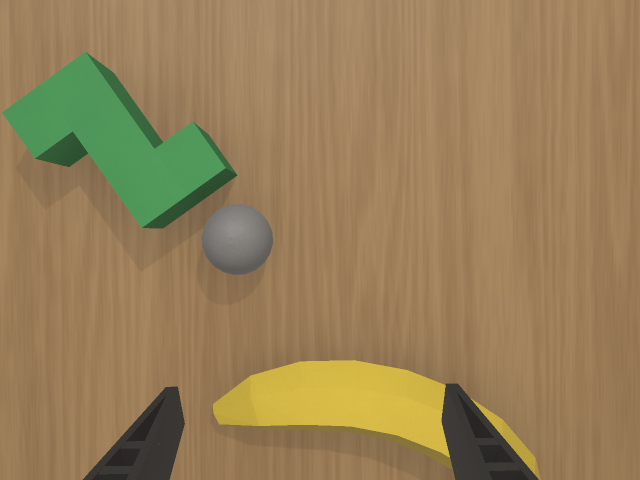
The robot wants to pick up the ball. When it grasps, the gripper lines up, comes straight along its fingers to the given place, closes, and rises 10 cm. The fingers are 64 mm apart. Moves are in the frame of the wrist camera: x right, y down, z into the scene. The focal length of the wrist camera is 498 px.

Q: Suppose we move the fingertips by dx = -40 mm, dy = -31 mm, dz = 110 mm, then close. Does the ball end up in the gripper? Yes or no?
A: Yes
